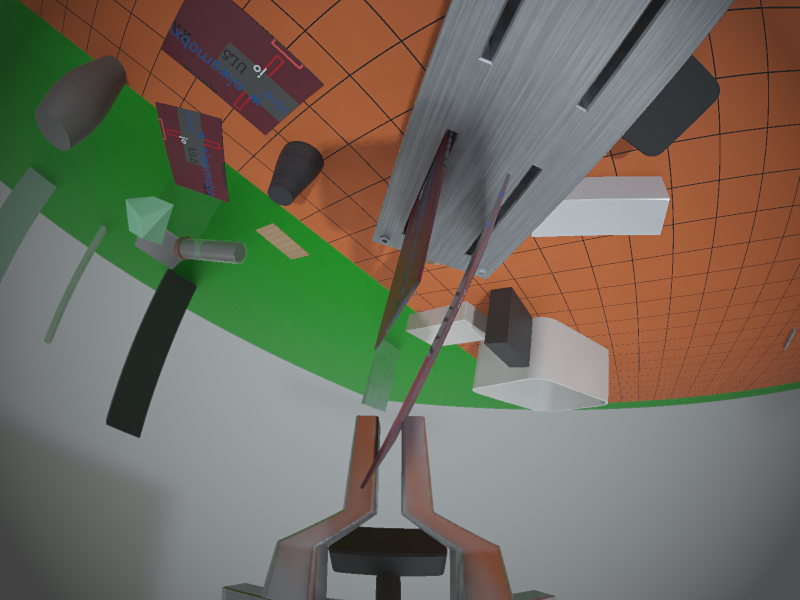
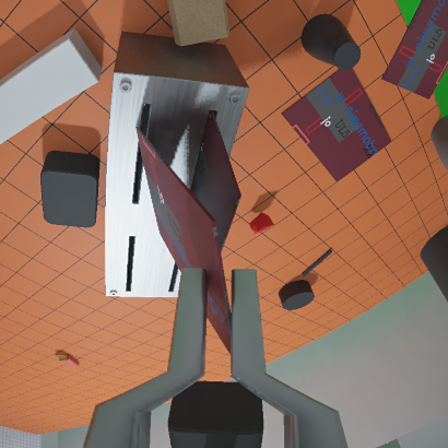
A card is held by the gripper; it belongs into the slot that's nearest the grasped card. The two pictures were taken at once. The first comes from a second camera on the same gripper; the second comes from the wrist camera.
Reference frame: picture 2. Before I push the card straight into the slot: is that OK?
No. Tilt the card's back end 12° left and 18° away from the camera, pivoting on its tip. Turn it 15° clockwise, as seen from its back end. Move the card 3.4 mm left and 8.3 mm towards the camera. Then push it straight in.
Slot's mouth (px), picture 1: [497, 218]
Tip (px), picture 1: [495, 217]
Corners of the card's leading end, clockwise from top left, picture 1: [506, 175], [510, 176], [487, 244], [485, 244]
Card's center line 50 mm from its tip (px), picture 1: [433, 356]
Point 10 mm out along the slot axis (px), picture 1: [496, 239]
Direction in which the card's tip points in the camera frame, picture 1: [0.43, -0.89, 0.13]
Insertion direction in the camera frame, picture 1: [0.22, -0.87, 0.43]
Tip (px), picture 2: [148, 183]
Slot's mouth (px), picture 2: [140, 158]
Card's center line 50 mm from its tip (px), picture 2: [183, 239]
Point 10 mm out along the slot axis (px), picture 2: [140, 172]
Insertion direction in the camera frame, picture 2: [-0.20, -0.57, 0.80]
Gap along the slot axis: 7.5 mm
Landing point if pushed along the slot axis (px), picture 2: [148, 172]
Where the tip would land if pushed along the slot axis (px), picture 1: [496, 201]
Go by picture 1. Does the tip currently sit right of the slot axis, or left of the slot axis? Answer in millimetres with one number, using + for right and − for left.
-0.8
